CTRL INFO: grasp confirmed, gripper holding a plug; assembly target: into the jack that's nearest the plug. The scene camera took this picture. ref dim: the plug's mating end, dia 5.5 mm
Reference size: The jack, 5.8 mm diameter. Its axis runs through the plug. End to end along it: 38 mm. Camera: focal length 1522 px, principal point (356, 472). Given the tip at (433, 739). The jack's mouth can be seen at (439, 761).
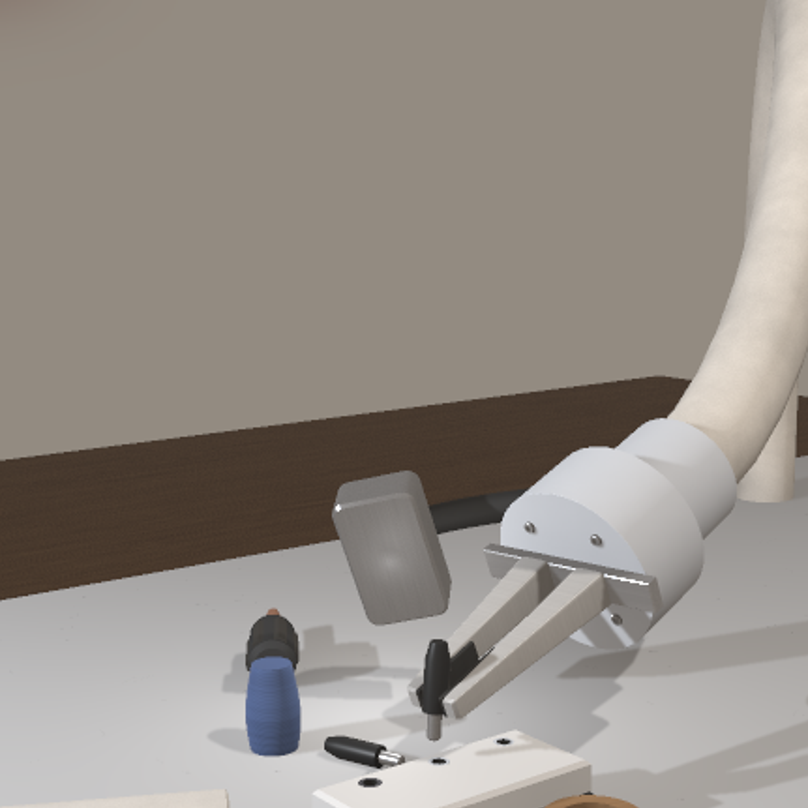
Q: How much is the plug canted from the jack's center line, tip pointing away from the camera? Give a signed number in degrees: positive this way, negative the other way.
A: -4

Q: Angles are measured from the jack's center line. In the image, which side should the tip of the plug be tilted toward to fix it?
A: Right

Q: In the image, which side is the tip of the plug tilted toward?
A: Left

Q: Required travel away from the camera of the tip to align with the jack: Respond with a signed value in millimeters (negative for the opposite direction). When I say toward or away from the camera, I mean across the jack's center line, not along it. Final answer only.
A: -1.8

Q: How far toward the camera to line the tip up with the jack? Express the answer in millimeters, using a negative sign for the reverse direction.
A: 1.8

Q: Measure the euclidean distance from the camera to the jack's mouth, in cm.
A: 58.9 cm

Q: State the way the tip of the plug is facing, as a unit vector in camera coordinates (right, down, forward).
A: [-0.04, 0.99, 0.14]

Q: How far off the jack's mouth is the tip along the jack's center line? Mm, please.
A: 8.2 mm

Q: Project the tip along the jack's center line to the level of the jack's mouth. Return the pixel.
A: (433, 759)
